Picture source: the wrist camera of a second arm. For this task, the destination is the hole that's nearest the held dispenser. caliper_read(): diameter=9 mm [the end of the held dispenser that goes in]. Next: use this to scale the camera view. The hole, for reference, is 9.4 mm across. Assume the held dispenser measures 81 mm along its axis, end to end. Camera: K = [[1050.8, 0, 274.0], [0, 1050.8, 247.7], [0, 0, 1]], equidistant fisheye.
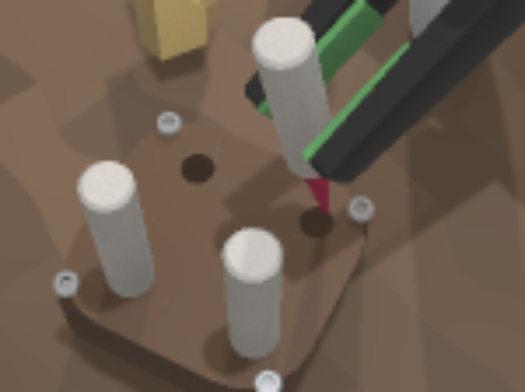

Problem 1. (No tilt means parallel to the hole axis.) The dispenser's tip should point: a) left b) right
a

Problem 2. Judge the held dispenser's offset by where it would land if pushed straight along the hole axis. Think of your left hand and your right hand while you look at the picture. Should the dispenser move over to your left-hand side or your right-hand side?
It should move over to the left-hand side.

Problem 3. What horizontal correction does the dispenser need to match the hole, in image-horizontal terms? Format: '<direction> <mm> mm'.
left 1.9 mm

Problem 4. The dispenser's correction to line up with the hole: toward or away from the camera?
Toward

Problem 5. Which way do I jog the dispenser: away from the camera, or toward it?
toward

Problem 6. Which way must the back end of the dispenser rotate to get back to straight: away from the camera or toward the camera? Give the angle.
Away from the camera, 3°
